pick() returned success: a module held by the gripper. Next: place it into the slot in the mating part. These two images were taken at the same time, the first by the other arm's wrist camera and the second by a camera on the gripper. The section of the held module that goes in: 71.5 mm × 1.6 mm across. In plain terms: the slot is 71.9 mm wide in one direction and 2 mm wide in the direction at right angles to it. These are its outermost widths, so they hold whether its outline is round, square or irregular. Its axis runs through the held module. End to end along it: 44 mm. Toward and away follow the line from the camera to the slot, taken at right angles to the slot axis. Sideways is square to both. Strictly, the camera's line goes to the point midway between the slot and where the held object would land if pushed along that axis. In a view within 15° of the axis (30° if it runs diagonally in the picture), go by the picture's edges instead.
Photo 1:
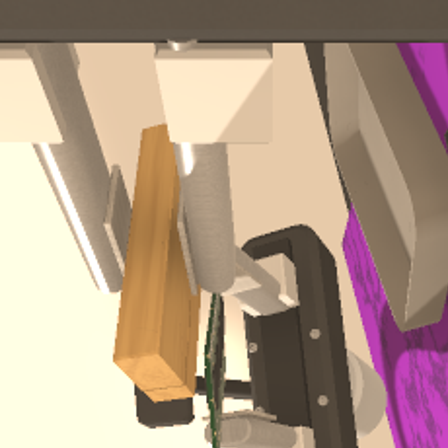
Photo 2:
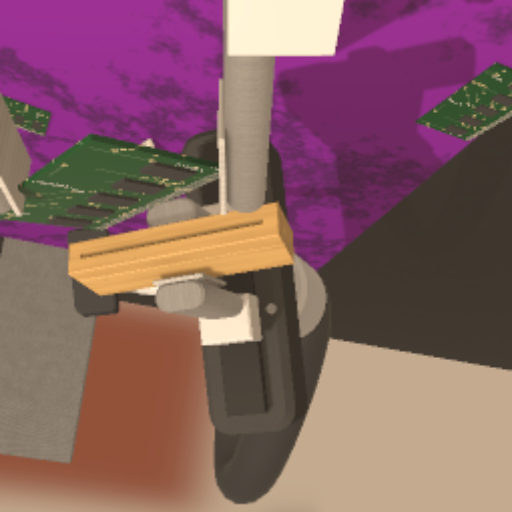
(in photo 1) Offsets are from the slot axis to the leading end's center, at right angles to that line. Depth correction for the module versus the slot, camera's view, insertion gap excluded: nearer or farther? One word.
nearer
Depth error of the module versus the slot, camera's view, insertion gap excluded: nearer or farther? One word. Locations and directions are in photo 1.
farther
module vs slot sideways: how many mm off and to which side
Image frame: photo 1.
4.5 mm, right
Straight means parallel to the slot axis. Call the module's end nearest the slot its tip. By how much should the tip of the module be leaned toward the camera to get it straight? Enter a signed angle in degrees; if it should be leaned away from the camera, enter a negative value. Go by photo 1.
22°
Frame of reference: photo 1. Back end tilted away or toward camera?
toward
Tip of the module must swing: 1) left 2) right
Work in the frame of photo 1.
1
